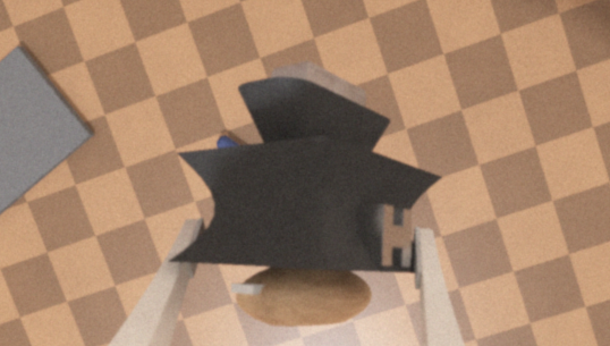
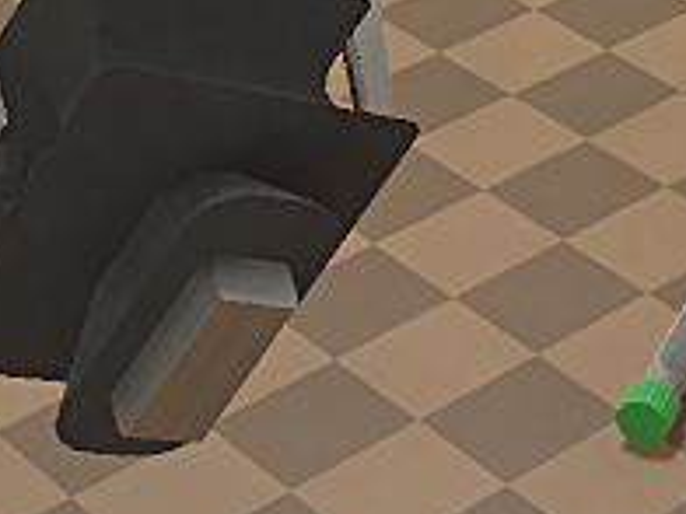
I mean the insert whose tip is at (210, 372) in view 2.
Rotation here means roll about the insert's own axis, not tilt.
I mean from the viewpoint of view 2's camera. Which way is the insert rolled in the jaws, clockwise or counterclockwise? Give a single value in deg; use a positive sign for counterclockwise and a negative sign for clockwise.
-32
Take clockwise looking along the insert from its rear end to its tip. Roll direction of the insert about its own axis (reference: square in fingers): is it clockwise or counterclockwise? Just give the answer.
counterclockwise
